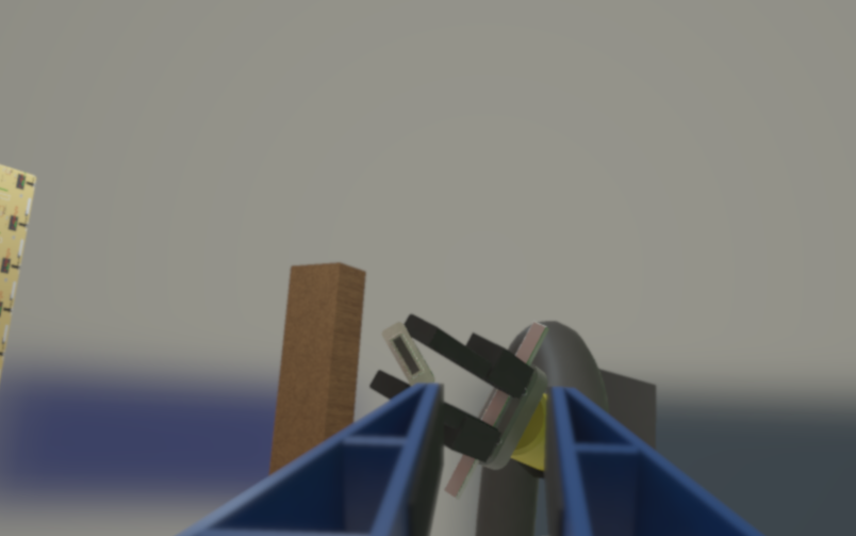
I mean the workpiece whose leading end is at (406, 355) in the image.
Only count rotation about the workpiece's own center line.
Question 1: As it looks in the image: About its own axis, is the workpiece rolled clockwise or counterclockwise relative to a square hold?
clockwise
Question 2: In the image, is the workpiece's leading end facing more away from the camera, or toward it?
toward
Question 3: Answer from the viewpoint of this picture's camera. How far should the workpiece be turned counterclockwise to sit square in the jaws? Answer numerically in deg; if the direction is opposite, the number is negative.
+31
